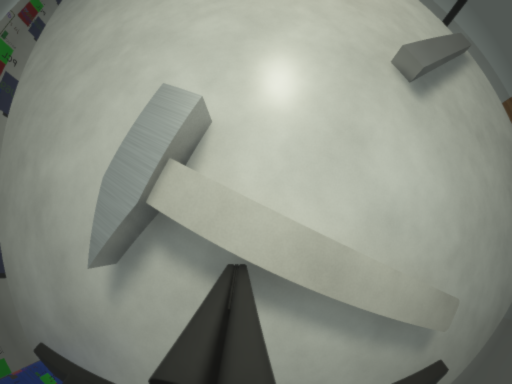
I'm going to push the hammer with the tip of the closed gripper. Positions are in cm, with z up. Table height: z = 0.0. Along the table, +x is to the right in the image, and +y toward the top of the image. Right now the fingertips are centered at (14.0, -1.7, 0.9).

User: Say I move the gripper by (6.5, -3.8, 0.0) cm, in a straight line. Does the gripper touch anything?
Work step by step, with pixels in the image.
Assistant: Path of the gripper's tip: (237, 276) to (347, 328)
Height above the table: 0.9 cm to 0.9 cm
Nothing is in the way.
Answer: No

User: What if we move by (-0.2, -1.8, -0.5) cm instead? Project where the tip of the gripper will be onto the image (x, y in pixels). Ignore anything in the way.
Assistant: (235, 304)

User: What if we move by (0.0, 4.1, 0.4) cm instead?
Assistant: (237, 200)

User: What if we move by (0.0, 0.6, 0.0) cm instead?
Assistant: (237, 265)

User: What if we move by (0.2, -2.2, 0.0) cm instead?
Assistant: (241, 313)
